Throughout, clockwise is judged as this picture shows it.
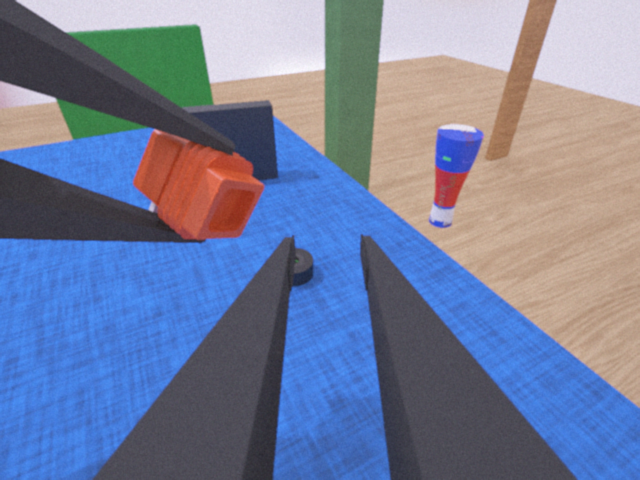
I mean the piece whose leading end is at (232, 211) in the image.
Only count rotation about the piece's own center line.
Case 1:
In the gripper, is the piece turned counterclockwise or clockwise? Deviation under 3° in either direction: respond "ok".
clockwise
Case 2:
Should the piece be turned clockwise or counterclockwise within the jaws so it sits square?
counterclockwise
